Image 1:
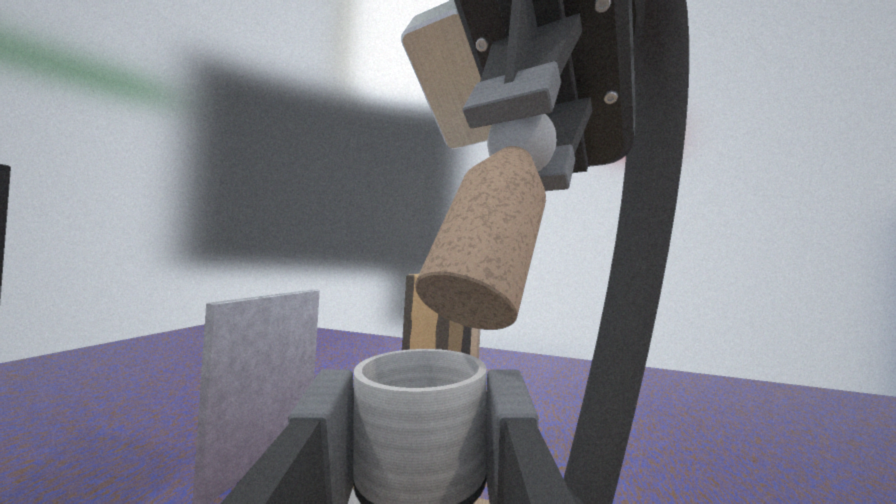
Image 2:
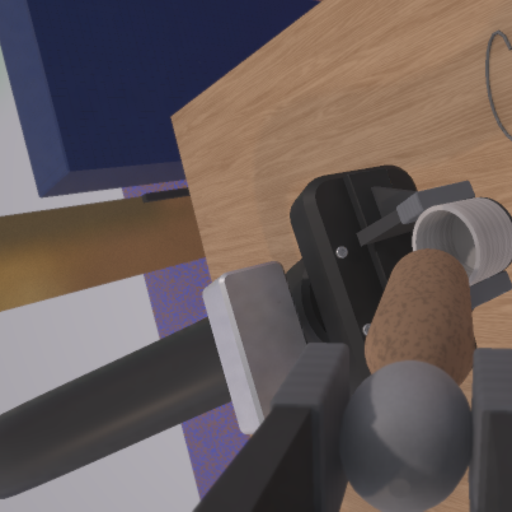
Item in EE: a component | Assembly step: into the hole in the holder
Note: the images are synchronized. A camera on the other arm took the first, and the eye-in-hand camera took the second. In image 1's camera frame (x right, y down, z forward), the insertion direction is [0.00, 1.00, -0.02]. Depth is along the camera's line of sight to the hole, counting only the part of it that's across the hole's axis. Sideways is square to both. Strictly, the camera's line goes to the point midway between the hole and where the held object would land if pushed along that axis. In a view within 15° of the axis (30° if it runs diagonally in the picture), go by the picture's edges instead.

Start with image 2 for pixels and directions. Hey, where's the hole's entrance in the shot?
(444, 248)
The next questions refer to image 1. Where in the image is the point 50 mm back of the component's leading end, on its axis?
(512, 166)
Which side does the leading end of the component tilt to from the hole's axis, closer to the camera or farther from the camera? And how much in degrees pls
closer, 33°
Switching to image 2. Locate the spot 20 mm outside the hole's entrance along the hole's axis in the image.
(402, 262)
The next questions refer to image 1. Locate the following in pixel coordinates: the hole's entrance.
(421, 366)
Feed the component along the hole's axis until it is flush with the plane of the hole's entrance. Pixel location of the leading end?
(463, 365)
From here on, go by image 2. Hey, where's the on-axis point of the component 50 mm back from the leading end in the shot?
(414, 387)
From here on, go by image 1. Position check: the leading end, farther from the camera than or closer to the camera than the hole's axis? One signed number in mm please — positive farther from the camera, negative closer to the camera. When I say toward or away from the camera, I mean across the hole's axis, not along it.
0.7
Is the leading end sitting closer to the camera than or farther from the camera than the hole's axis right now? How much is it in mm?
farther, 0.7 mm
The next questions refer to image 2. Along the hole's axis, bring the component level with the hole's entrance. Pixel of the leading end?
(456, 275)
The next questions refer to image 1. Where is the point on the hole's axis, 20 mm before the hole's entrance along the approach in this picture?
(421, 278)
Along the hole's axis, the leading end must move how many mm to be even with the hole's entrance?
13.9 mm
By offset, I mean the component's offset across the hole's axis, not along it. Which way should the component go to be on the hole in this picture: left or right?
left
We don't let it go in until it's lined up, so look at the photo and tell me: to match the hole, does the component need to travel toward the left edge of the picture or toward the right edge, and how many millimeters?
Toward the left edge, 9.8 mm
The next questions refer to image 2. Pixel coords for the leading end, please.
(429, 286)
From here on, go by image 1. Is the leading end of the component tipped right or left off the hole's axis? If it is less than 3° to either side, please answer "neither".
left
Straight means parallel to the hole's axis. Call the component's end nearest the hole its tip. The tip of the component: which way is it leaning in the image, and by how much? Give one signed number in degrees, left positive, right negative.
20°
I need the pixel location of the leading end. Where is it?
(463, 304)
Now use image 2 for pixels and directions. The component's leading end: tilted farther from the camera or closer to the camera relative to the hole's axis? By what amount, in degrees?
farther, 34°
